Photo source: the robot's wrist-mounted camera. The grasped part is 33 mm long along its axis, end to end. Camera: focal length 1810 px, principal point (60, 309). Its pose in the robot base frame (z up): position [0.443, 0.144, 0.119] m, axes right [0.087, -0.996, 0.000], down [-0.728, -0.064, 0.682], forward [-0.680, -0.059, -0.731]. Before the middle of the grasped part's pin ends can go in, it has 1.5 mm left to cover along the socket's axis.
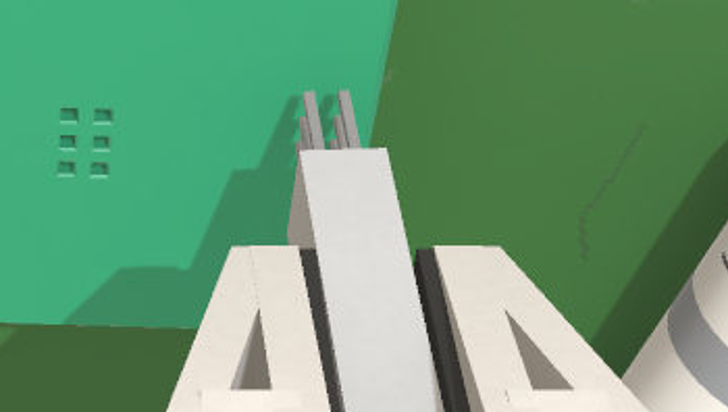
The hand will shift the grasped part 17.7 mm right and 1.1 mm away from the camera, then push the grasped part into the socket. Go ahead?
Not yet. That move goes the wrong way. Tilt the grasped part's back end 8 deg towards the camera, pivoting on its tip. Turn it 2 deg clockwise, as seen from its back end. Shift the grasped part 17.7 mm left and 1.1 mm away from the camera. Then push it straight in.

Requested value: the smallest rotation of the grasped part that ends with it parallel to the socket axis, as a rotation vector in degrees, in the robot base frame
[-3, 7, 0]

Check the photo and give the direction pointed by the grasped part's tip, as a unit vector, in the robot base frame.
[0.13, 0.05, -0.99]

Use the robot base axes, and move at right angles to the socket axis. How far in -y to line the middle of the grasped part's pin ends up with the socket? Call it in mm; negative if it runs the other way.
-17.1

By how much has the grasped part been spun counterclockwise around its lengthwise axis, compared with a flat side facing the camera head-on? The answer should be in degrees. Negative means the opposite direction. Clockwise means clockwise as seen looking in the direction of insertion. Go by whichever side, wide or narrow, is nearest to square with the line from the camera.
-14

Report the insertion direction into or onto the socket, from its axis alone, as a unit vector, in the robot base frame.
[0.00, 0.00, -1.00]
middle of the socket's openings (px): (84, 143)
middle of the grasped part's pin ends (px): (321, 119)
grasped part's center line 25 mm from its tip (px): (373, 391)
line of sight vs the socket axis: 38 deg
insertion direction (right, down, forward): [0.00, -0.68, 0.73]
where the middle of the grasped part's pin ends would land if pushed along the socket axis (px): (319, 107)
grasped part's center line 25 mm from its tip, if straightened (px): (363, 357)
